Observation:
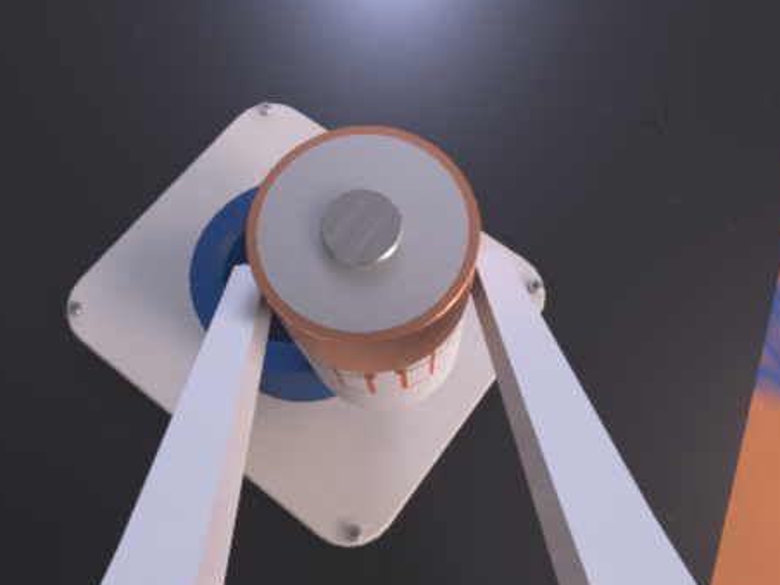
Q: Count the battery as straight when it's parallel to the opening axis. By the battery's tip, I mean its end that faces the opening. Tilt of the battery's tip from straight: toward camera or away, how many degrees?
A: Away, 4°

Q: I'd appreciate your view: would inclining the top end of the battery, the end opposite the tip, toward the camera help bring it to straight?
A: No

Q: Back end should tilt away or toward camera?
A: away

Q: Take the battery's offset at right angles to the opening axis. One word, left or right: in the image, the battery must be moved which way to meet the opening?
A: left

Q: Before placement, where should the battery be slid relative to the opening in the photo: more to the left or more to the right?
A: It should be slid more to the left.

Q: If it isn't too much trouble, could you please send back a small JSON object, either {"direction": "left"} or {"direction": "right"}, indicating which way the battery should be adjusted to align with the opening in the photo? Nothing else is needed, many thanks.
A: {"direction": "left"}

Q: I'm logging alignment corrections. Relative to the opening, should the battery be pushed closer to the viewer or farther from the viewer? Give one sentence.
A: It should be pushed farther from the viewer.

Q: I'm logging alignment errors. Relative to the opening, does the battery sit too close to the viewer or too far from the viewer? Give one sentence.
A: It sits too close to the viewer.

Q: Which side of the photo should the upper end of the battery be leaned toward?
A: The right.
